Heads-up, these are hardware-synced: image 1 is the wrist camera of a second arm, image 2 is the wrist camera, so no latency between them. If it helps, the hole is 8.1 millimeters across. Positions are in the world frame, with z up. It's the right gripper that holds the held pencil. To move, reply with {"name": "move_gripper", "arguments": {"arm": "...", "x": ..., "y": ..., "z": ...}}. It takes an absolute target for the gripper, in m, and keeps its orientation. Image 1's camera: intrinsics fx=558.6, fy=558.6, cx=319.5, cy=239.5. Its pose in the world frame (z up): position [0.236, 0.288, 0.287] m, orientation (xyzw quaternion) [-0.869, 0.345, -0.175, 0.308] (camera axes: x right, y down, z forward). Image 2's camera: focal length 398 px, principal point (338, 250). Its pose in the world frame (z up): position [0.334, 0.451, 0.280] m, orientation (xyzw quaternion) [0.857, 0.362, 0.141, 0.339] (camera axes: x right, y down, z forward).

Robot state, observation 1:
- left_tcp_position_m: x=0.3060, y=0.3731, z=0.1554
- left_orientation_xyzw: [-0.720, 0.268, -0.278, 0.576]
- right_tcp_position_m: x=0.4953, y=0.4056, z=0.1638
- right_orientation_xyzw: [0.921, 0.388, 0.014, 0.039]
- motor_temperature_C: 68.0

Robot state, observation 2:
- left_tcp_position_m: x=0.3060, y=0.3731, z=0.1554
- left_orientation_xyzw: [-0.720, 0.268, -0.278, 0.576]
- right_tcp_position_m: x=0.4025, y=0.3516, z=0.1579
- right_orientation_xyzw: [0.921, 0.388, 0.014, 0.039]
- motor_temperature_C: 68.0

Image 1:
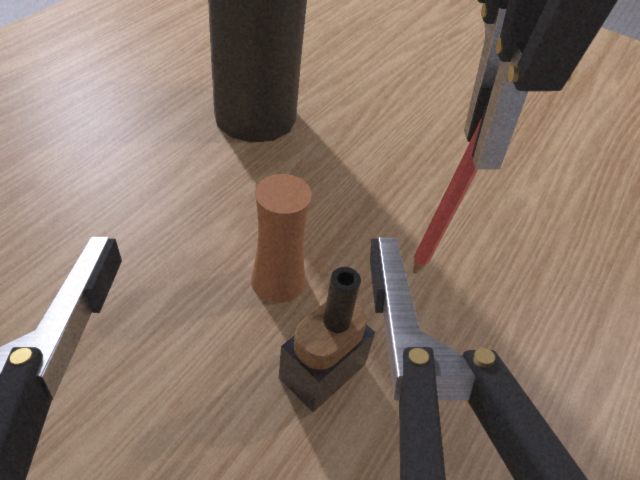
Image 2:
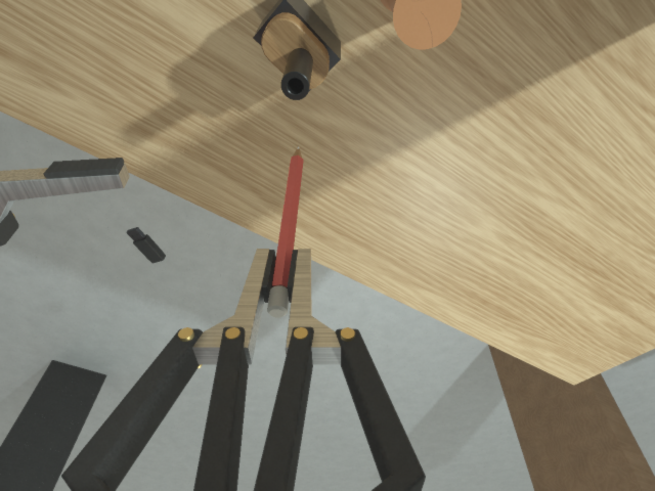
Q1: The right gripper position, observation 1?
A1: x=0.4953, y=0.4056, z=0.1638
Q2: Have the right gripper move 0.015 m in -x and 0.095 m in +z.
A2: {"name": "move_gripper", "arguments": {"arm": "right", "x": 0.3875, "y": 0.3516, "z": 0.2529}}
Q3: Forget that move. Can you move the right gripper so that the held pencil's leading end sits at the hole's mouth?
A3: {"name": "move_gripper", "arguments": {"arm": "right", "x": 0.3798, "y": 0.3739, "z": 0.1539}}
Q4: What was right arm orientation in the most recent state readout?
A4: [0.921, 0.388, 0.014, 0.039]
